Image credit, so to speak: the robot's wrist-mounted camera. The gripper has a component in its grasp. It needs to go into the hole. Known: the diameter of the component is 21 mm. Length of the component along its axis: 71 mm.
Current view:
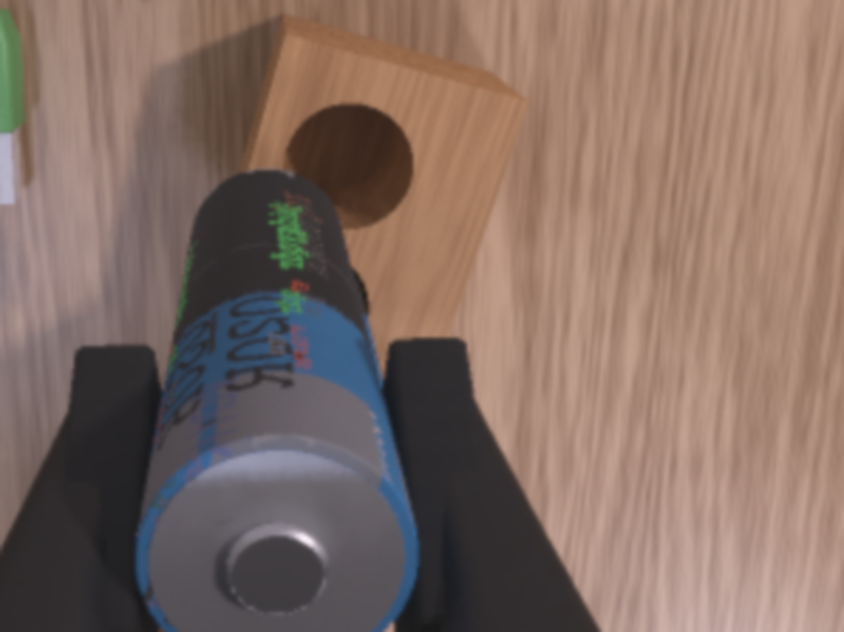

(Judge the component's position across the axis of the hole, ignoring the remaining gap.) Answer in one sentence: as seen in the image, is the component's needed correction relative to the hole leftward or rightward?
Its needed correction is rightward.
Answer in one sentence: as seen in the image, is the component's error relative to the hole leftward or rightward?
Its error is leftward.
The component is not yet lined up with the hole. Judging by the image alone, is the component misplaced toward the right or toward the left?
Toward the left
